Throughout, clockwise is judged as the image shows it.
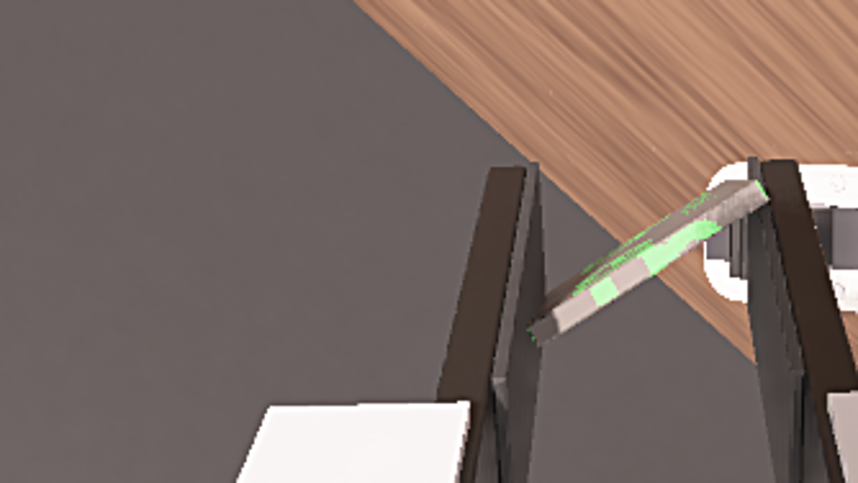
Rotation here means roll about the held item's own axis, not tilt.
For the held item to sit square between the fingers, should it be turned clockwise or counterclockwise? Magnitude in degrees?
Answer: Clockwise, 30°
